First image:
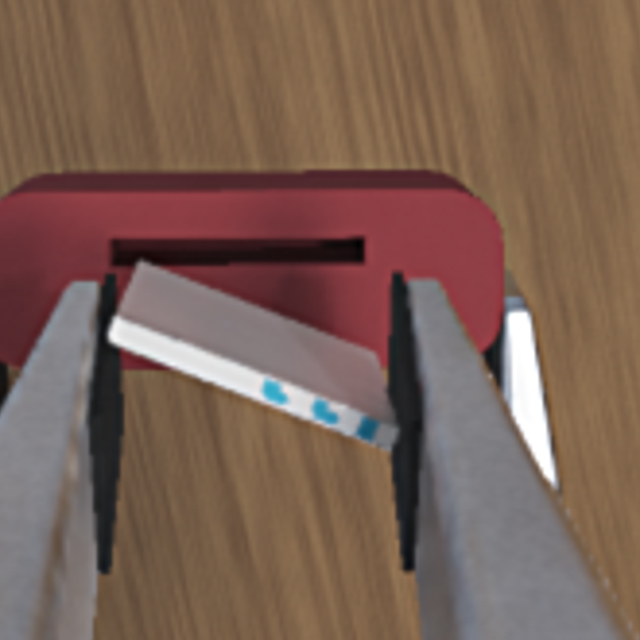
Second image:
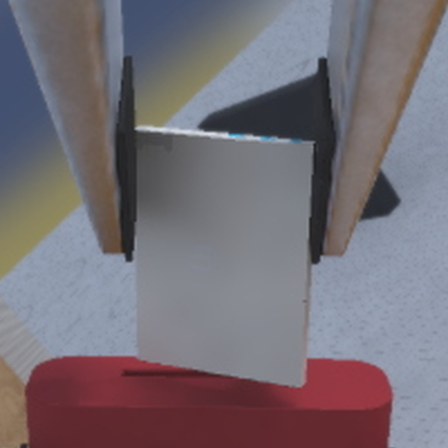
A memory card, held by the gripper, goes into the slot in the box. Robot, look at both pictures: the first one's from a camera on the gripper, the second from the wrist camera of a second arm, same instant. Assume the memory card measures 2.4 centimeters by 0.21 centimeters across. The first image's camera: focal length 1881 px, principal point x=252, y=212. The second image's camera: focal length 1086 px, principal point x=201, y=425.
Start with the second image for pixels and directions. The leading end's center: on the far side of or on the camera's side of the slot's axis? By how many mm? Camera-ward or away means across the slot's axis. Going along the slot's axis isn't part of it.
5.8 mm to the camera's side
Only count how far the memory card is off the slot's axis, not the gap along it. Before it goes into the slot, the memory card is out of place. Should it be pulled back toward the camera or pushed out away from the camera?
Pushed out
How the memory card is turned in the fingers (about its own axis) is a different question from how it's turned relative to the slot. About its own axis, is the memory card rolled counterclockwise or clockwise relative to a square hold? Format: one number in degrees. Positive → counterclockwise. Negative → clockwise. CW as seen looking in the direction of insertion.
-22
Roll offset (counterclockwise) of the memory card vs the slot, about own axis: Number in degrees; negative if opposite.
-22
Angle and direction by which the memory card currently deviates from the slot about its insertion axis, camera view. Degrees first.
22° clockwise
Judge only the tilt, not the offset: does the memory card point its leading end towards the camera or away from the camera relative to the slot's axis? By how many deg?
0 degrees
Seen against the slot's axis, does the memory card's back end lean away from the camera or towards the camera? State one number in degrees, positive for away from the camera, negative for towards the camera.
0
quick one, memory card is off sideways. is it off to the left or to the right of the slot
to the right
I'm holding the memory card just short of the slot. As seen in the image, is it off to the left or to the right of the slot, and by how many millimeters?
To the right, 1.6 mm
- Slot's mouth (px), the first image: x=237, y=252
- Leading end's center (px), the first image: x=253, y=316
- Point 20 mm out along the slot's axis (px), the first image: x=235, y=283
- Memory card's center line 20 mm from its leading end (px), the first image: x=254, y=356
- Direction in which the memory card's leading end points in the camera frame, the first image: [0.00, -0.11, 0.99]
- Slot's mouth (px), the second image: x=208, y=373
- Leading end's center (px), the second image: x=219, y=371
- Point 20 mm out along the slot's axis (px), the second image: x=210, y=237
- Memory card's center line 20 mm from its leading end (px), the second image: x=222, y=229
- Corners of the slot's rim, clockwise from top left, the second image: x=123, y=368, x=293, y=370, x=294, y=377, x=122, y=375
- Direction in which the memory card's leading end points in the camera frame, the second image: [-0.01, 0.90, 0.44]
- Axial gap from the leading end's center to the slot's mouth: 2.7 mm
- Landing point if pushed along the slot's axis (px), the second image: x=219, y=390
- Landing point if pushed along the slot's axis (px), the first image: x=253, y=311
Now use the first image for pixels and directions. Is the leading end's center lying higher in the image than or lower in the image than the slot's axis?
Lower
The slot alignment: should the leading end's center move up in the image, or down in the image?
Up
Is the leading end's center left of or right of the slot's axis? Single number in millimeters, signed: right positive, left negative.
1.6
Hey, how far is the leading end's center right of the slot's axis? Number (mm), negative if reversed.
1.6
